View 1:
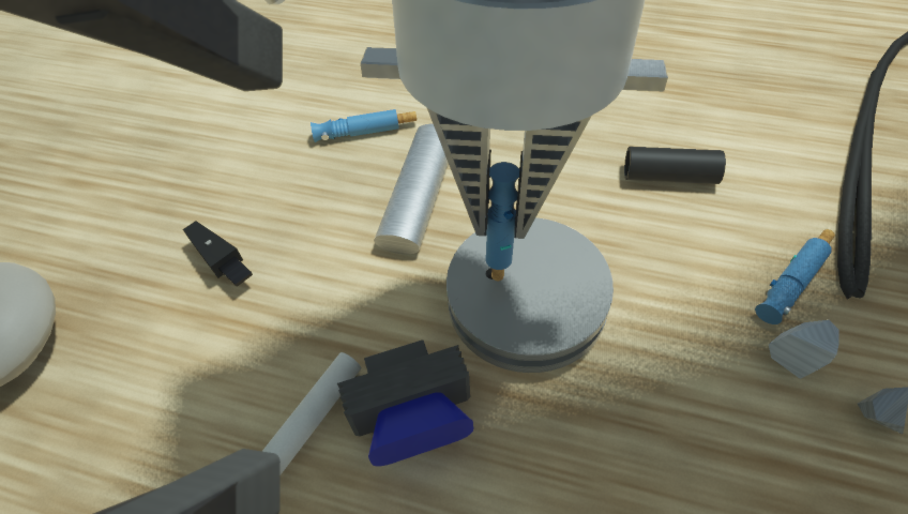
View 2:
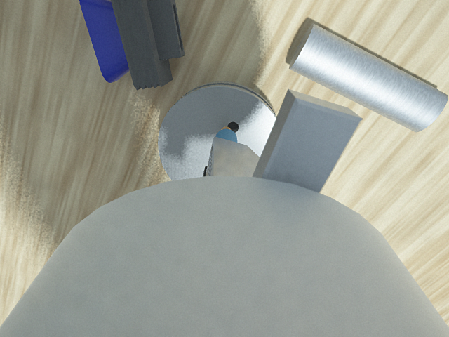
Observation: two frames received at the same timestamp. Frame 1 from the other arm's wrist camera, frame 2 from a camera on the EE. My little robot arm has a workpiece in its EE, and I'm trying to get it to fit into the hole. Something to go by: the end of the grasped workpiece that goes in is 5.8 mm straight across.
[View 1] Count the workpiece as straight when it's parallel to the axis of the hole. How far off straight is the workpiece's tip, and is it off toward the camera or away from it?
5°, toward the camera
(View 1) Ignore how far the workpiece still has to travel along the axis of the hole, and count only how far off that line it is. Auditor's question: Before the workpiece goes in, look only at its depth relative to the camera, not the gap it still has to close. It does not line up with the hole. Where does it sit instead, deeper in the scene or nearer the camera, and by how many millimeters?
Nearer the camera, 3.4 mm
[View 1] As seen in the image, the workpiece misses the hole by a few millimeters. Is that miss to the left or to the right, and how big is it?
To the right, 2.4 mm
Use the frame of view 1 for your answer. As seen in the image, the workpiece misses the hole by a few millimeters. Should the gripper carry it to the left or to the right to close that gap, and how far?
To the left, 2.4 mm
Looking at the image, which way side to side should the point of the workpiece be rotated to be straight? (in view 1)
Right
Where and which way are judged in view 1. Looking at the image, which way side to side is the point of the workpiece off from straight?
Left
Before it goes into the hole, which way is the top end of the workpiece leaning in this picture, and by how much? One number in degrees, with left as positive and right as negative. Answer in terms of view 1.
-2°
